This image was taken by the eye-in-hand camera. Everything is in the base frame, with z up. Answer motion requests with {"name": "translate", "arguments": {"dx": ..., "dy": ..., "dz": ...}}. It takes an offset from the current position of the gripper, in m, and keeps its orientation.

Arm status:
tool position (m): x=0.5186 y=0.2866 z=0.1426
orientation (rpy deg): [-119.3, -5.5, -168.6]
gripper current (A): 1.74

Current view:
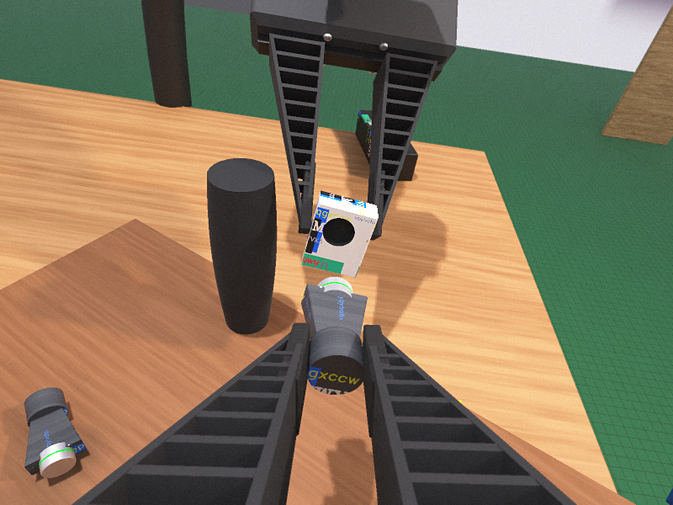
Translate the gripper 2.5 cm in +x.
{"name": "translate", "arguments": {"dx": 0.0250, "dy": 0.0000, "dz": 0.0000}}
